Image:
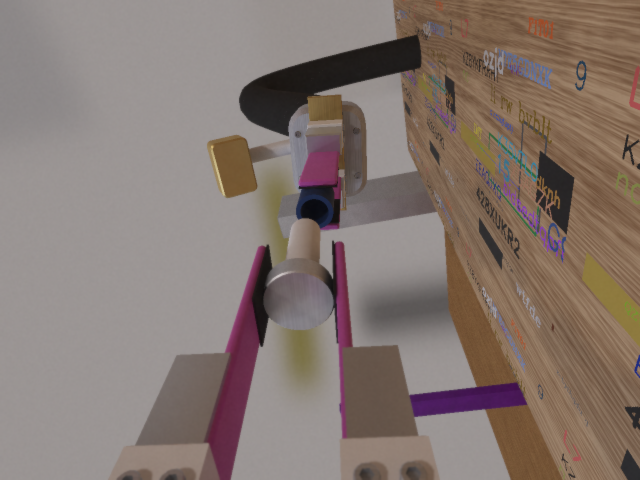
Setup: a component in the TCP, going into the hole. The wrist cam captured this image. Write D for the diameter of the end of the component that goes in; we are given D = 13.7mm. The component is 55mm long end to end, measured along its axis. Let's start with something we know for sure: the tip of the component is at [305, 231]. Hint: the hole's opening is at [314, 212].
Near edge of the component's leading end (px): [307, 219]
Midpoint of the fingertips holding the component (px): [302, 264]
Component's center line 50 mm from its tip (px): [299, 294]
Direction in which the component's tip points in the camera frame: [0.01, -0.46, 0.89]
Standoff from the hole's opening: 18.5 mm
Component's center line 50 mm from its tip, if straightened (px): [292, 294]
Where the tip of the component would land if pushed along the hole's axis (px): [309, 214]

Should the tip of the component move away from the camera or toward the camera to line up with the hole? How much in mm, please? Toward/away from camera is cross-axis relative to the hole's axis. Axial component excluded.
Toward, 1.9 mm

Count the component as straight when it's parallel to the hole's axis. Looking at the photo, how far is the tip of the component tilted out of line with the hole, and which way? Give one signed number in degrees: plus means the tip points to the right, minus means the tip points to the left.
-3°

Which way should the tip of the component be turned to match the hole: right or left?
Right

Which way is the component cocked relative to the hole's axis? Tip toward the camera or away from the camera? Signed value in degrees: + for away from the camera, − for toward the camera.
1
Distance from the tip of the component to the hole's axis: 3.1 mm
